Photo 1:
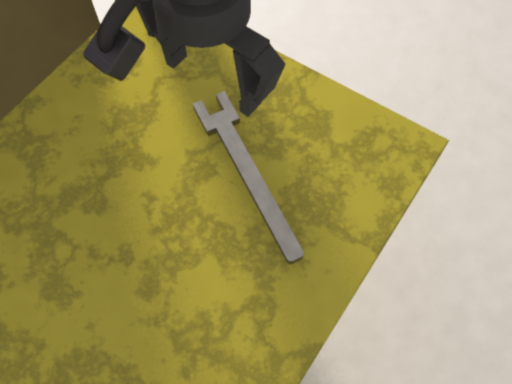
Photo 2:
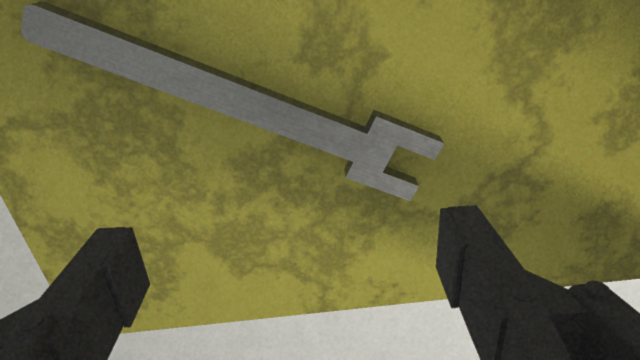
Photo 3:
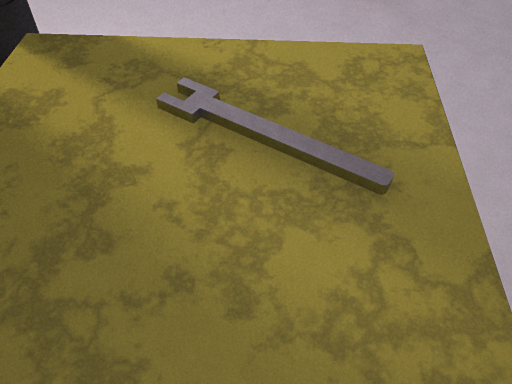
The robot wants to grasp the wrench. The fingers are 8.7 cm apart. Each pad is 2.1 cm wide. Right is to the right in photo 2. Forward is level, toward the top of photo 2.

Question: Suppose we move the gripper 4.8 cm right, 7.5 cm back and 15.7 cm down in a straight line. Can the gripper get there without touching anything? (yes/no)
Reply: yes
